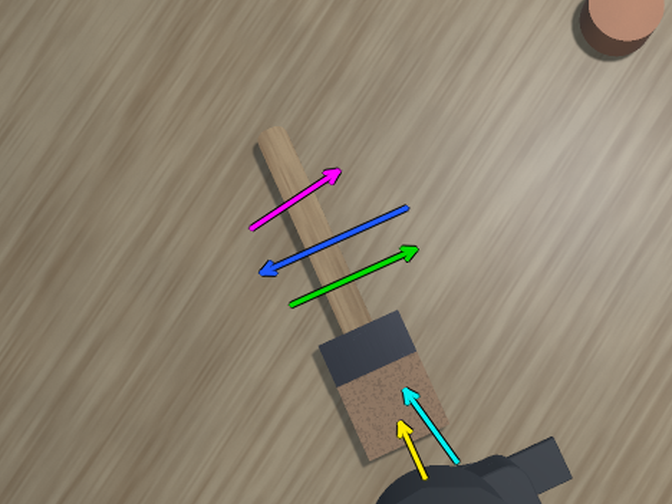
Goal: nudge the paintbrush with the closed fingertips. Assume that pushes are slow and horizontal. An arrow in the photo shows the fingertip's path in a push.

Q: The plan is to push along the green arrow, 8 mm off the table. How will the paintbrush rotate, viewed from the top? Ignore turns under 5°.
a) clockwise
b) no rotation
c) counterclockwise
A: a
